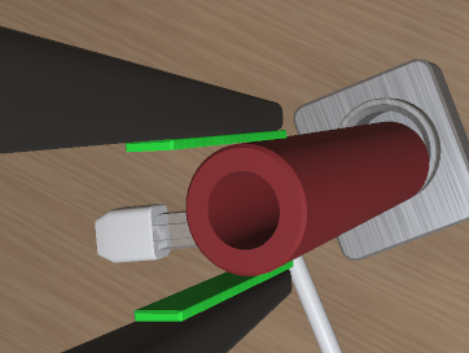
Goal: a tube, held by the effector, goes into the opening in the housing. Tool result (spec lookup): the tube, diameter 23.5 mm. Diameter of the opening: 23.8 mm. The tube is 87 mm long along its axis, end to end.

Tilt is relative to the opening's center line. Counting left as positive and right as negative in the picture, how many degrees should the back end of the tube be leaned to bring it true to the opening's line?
-4°
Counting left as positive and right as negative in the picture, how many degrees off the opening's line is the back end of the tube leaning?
4°
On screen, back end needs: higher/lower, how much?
Higher, 2°
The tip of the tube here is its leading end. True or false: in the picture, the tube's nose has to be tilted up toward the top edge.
False
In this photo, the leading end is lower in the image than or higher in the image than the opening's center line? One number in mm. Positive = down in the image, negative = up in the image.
+2.8
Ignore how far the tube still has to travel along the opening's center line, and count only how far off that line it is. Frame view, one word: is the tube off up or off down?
down
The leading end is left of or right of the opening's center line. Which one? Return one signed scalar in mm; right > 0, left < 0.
+3.2
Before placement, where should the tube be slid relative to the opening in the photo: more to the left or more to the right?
It should be slid more to the left.
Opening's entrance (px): (384, 151)
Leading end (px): (389, 162)
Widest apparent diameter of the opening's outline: 81 px
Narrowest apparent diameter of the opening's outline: 78 px
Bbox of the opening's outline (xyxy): [344, 110, 424, 192]
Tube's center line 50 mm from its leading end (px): (323, 184)
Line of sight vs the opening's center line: 14 degrees
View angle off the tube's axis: 18 degrees
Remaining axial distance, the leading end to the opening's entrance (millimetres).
Unclear when looking along the axis: roughly 1 to 25 mm. A side view would help.
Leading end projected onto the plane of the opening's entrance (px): (394, 161)
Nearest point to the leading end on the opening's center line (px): (378, 152)
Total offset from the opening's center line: 4.2 mm
